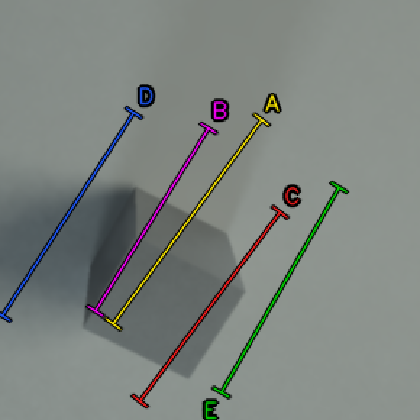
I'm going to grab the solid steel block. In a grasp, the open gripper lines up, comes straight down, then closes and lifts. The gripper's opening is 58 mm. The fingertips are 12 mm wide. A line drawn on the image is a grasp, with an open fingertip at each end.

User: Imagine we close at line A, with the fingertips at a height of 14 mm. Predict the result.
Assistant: It's held firmly, and lifts cleanly.
